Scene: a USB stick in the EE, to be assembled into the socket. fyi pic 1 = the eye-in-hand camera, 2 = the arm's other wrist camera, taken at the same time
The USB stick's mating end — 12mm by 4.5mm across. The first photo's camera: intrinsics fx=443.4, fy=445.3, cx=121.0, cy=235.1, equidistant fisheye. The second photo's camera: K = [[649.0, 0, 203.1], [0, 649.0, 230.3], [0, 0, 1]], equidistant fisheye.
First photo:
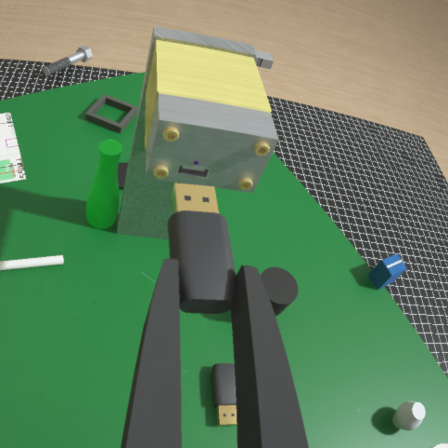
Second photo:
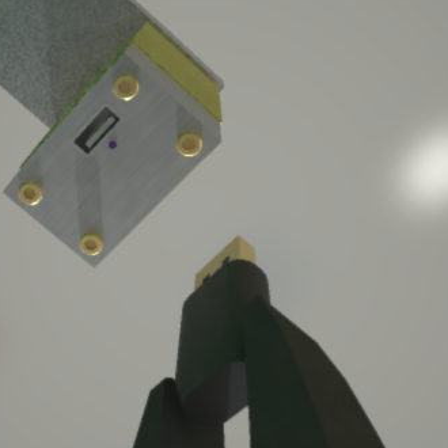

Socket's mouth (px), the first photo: x=193, y=171
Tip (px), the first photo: x=193, y=189
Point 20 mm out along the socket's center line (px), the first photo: x=196, y=208
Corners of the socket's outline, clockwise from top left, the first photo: x=179, y=165, x=209, y=169, x=206, y=177, x=177, y=173
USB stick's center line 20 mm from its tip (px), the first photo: x=199, y=245
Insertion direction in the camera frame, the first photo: [0.05, -0.80, 0.60]
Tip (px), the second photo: x=224, y=262
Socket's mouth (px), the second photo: x=96, y=130
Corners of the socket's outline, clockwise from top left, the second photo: x=105, y=105, x=120, y=119, x=87, y=154, x=73, y=142
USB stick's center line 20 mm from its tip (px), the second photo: x=224, y=321
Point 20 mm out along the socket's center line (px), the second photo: x=82, y=156
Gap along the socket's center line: 40.6 mm
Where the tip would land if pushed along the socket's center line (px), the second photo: x=219, y=186
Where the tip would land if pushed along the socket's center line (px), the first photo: x=185, y=106

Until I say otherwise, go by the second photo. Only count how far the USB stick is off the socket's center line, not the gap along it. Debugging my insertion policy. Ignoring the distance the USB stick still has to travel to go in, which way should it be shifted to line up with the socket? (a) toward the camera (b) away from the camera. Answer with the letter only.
a

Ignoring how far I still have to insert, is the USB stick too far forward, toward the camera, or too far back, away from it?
It's too far back.

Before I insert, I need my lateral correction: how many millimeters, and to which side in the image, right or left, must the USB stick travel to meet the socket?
32.1 mm, left

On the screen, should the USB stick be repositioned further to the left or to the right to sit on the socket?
It should be repositioned further to the left.

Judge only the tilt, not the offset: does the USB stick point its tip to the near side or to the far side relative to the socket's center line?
Near side

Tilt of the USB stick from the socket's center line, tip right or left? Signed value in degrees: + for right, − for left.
1
